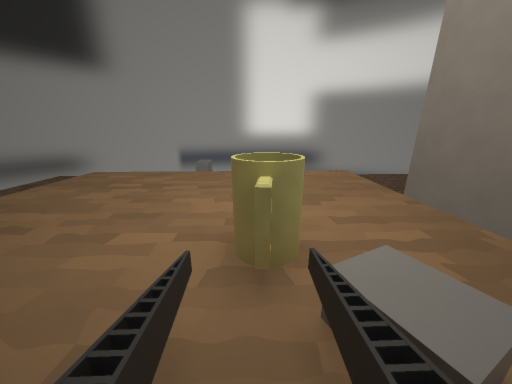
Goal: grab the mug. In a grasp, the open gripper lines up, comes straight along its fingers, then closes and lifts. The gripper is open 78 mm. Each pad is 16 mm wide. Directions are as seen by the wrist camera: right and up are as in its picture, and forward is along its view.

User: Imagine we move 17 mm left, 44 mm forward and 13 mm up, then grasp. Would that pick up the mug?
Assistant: Yes.

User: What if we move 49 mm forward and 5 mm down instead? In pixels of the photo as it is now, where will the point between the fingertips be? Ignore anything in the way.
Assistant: (251, 247)

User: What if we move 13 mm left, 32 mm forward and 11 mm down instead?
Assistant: (235, 259)
